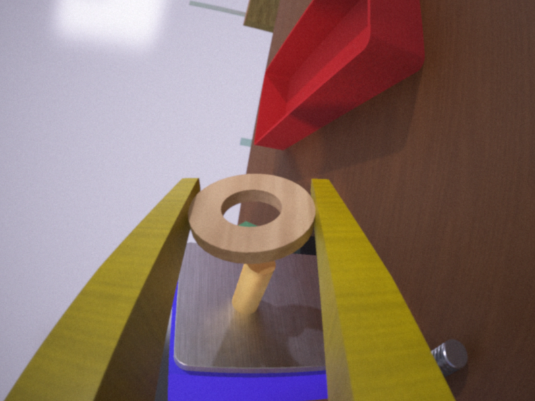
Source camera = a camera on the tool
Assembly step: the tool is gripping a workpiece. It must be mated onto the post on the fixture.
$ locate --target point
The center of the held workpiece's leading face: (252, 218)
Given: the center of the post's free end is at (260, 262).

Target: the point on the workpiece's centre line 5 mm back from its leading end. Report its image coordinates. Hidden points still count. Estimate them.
(251, 208)
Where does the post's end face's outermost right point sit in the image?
(275, 267)
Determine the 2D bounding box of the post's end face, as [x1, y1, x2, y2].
[245, 250, 275, 274]
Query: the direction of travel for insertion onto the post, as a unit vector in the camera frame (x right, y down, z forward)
[-0.29, 0.81, 0.50]
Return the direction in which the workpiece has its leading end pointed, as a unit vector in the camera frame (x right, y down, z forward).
[-0.01, 0.85, 0.52]
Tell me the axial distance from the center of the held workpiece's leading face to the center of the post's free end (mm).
25.4 mm
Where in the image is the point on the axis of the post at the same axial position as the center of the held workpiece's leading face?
(277, 219)
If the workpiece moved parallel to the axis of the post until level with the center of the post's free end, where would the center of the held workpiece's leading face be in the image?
(238, 262)
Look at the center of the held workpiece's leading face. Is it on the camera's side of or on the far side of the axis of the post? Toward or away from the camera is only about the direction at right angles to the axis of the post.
Camera's side
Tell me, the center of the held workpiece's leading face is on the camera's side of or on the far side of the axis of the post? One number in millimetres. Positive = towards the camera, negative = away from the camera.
4.9
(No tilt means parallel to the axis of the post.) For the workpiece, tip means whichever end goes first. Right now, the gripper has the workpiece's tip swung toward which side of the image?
Right
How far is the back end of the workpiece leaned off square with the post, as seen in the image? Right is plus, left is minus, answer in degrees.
-16°
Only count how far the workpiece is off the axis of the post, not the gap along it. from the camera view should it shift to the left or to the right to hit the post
to the right
